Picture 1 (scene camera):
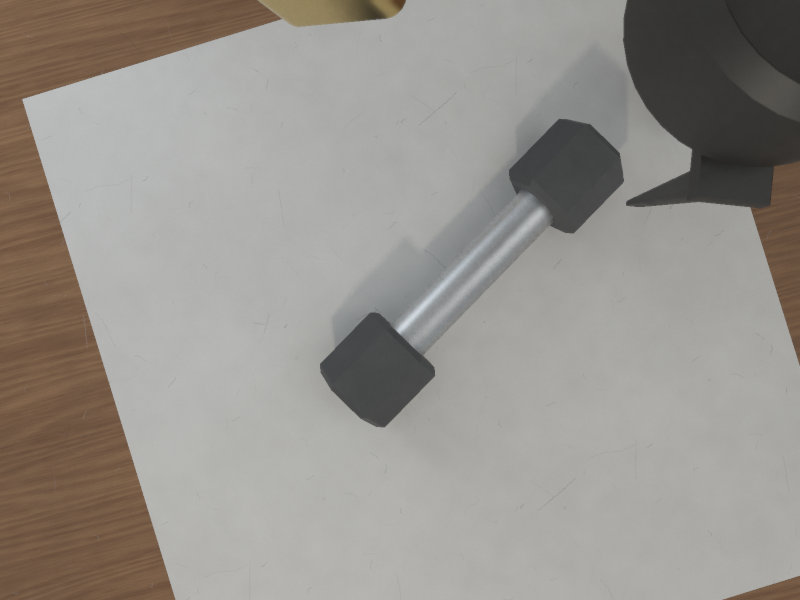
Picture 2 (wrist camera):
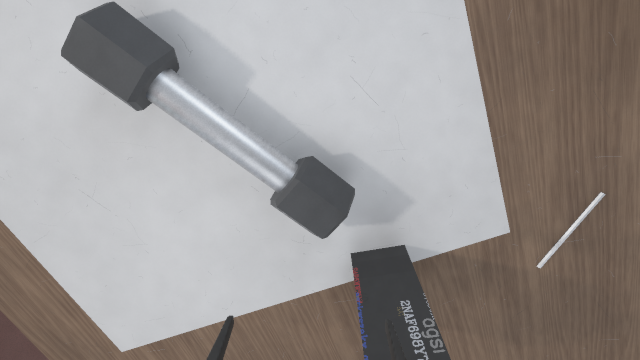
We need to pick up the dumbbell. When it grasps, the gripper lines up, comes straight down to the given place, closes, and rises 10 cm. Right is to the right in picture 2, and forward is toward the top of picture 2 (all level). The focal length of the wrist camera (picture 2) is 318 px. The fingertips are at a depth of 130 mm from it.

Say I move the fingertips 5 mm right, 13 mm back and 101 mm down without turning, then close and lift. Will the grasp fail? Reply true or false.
true
